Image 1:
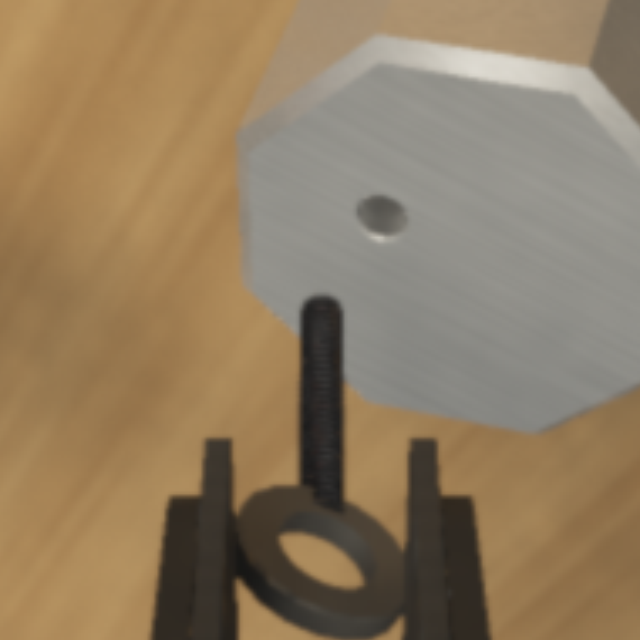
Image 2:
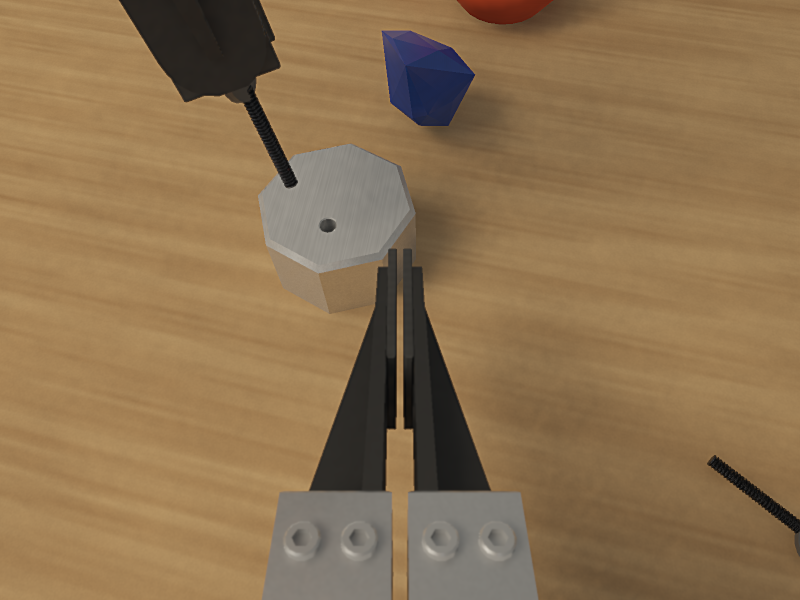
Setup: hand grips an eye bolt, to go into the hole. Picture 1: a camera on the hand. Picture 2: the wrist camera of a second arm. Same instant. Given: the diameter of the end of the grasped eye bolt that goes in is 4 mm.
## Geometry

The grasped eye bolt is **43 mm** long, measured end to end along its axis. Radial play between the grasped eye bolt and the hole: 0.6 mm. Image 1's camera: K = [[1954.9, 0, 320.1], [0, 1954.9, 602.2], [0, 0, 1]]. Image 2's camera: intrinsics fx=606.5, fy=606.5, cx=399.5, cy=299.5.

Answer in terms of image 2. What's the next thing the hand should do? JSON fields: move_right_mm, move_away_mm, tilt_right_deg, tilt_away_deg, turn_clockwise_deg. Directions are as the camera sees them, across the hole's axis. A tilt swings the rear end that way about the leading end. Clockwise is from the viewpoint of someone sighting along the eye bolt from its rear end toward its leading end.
{"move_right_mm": 7.4, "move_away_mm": 0.0, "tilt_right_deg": 9, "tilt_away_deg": -15, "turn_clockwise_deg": 0}
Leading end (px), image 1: (321, 311)
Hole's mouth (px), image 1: (381, 218)
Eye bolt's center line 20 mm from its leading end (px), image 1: (321, 442)
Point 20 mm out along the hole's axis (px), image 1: (330, 351)
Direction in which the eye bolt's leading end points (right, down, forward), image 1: [0.00, -0.66, 0.75]
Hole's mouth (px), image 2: (328, 224)
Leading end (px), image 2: (291, 184)
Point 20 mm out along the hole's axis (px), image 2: (318, 184)
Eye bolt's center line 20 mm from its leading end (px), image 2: (261, 123)
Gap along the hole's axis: 23 mm
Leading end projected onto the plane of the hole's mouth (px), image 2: (304, 230)
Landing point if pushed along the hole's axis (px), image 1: (381, 158)
